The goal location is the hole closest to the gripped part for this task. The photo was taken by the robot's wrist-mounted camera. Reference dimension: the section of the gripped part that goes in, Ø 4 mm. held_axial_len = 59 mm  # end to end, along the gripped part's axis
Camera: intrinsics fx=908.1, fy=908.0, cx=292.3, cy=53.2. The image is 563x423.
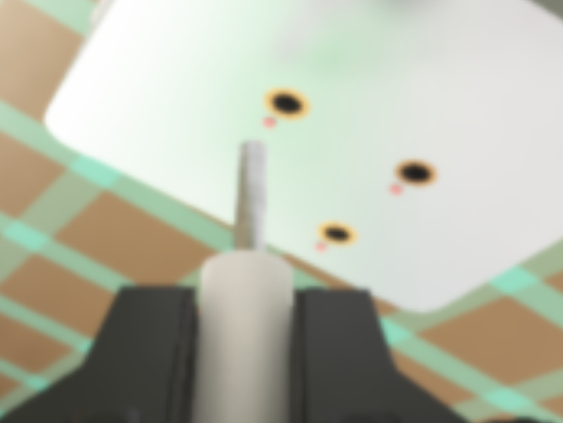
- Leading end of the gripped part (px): [253, 144]
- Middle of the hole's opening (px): [286, 103]
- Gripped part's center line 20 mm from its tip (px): [246, 286]
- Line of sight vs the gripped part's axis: 56 degrees
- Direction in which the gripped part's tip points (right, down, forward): [0.01, -0.77, 0.63]
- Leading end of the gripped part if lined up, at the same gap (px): [274, 150]
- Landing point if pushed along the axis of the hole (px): [266, 98]

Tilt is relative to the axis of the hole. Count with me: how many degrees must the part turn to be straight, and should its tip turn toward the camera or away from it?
3 degrees, away from the camera.

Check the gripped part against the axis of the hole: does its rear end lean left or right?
Right

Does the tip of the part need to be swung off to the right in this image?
Yes.
